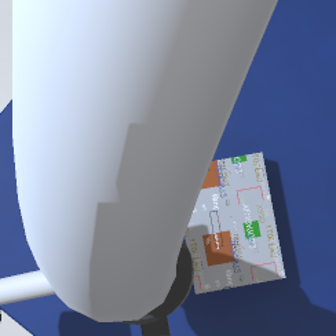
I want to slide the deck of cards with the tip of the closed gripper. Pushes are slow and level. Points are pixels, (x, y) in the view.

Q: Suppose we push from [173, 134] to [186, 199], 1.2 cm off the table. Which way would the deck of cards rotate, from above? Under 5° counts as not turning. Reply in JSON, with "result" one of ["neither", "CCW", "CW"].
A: {"result": "CCW"}
